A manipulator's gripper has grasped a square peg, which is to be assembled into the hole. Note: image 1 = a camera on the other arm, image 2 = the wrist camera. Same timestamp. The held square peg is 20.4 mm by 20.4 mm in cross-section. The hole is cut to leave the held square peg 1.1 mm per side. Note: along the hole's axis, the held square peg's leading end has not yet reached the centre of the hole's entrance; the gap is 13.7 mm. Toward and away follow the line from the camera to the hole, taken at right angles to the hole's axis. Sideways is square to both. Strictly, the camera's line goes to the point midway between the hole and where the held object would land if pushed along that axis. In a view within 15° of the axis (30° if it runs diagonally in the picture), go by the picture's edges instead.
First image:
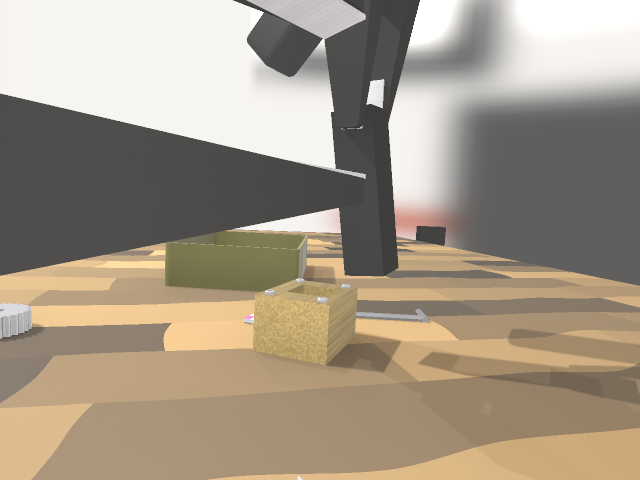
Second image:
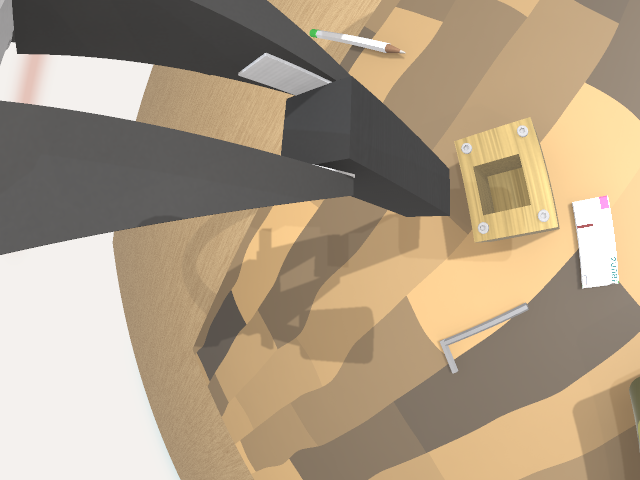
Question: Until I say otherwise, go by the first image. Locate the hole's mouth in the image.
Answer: (314, 290)
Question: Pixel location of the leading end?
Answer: (372, 271)
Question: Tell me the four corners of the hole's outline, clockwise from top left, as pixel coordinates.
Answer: (286, 291), (303, 284), (341, 289), (327, 297)
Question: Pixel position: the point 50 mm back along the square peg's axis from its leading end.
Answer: (364, 170)
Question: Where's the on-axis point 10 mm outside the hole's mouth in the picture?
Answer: (315, 271)
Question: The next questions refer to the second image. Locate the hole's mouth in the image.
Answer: (501, 184)
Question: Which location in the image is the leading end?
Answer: (427, 193)
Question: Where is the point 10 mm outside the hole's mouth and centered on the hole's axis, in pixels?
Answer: (496, 181)
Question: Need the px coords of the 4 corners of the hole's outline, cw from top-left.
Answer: (473, 166), (518, 153), (530, 204), (483, 215)
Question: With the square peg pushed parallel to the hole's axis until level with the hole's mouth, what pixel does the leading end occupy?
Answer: (440, 196)
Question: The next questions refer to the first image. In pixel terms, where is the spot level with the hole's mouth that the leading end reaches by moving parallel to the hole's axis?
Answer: (370, 298)
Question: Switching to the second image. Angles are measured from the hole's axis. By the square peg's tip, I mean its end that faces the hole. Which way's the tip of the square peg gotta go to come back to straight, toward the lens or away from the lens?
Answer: Toward
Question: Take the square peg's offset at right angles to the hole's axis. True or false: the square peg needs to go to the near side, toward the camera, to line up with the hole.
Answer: True
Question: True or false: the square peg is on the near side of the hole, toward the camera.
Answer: False
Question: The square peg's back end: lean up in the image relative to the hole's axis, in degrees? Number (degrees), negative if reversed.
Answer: +7
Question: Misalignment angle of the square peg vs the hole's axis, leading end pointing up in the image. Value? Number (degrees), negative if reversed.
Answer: -7
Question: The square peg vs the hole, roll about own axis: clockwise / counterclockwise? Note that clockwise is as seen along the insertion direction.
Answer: Clockwise
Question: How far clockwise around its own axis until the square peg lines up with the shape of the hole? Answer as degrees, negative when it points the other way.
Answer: -9
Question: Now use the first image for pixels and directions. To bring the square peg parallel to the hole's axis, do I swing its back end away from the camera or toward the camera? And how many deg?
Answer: Away, 1°
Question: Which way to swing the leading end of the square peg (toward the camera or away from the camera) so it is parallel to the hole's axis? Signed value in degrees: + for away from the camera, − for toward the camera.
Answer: -1
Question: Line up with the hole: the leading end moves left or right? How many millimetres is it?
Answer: Left, 28.8 mm
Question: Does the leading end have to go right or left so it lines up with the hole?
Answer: Left
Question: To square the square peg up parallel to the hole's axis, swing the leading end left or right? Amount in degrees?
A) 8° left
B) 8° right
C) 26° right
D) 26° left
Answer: A
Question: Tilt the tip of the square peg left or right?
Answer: Left
